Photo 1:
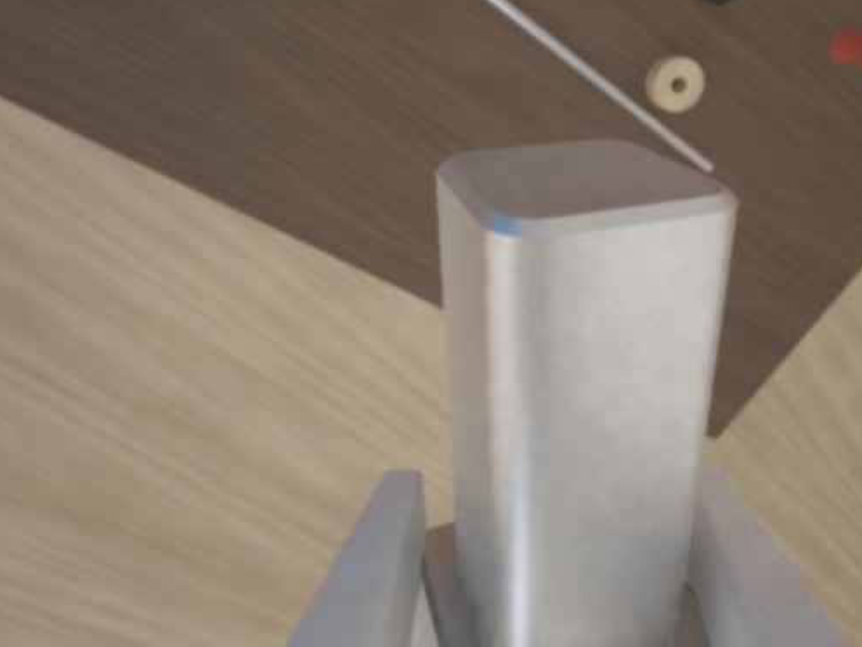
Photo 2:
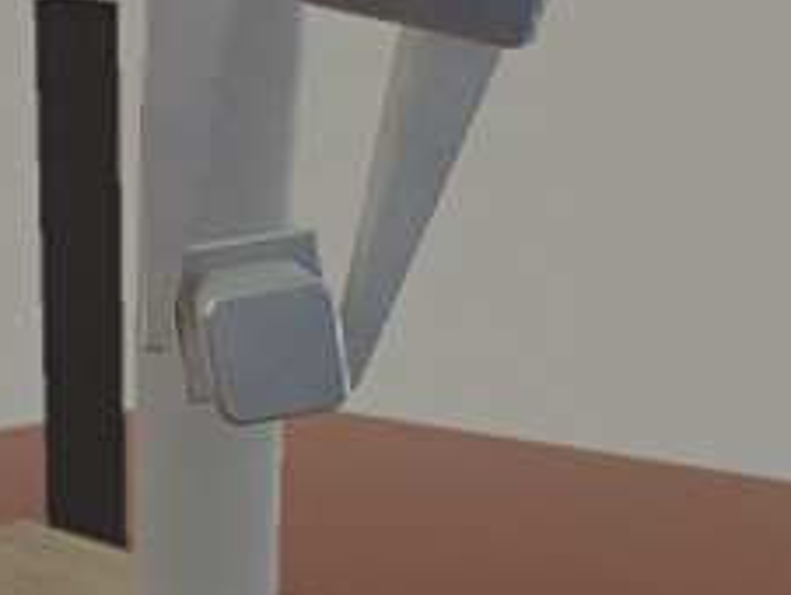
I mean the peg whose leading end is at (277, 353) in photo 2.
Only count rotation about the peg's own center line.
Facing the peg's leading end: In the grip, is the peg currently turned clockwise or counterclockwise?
counterclockwise

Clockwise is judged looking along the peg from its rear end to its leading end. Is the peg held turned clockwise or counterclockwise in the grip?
clockwise
